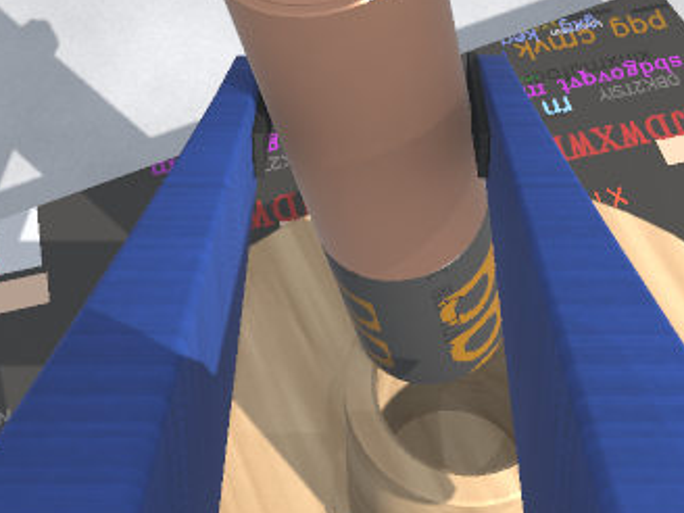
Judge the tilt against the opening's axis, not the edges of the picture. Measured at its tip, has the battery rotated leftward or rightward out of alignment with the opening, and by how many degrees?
Rightward, 10°
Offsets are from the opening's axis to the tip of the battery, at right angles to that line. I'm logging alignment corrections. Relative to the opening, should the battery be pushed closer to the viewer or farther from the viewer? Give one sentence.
It should be pushed closer to the viewer.
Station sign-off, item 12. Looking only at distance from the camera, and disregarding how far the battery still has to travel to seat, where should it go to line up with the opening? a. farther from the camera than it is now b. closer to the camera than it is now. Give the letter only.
b
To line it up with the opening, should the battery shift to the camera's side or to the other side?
the camera's side
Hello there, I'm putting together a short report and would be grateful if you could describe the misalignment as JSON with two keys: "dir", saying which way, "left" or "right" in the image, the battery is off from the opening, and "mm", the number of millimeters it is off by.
{"dir": "left", "mm": 4.7}
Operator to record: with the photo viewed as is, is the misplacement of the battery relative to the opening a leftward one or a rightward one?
Leftward
